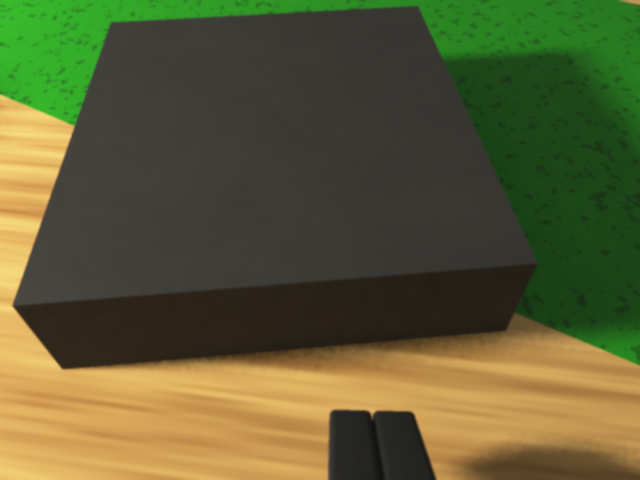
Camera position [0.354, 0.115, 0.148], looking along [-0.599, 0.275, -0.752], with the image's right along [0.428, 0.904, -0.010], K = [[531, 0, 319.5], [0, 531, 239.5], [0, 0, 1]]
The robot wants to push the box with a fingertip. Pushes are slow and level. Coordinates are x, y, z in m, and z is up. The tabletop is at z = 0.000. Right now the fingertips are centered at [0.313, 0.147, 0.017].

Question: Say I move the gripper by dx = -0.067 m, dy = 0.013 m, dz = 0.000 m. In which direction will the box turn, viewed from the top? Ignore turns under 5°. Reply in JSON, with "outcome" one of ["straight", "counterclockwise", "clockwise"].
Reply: {"outcome": "straight"}

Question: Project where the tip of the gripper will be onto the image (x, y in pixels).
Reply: [307, 234]

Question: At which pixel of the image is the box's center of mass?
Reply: [275, 151]

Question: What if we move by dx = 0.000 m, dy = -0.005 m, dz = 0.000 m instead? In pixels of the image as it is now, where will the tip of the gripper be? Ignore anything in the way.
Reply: [352, 440]

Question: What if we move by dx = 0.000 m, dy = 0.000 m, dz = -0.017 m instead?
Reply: [366, 453]

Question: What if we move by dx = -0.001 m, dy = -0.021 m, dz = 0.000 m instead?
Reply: [290, 464]

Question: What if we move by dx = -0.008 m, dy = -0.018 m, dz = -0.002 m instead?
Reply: [293, 436]
